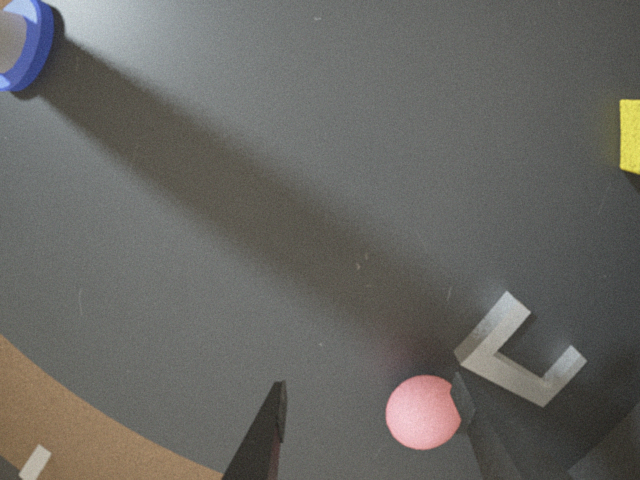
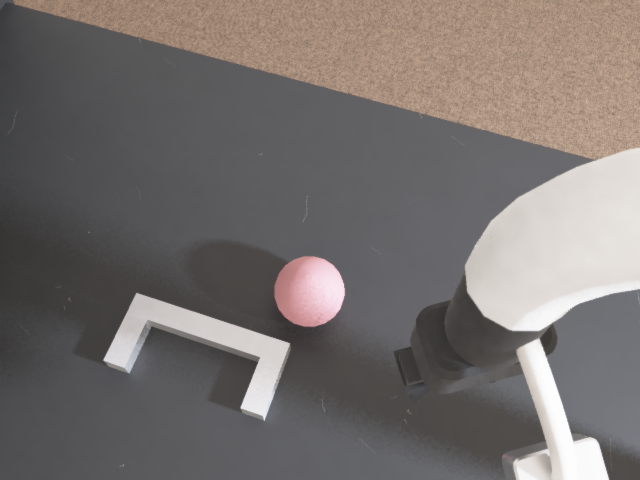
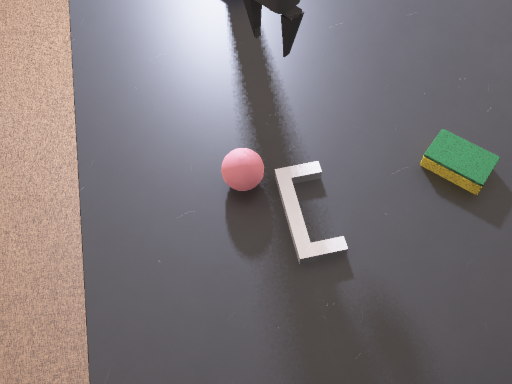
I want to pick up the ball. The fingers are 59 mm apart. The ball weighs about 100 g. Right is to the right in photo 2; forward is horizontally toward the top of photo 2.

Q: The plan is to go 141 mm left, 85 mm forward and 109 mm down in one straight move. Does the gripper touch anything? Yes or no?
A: Yes
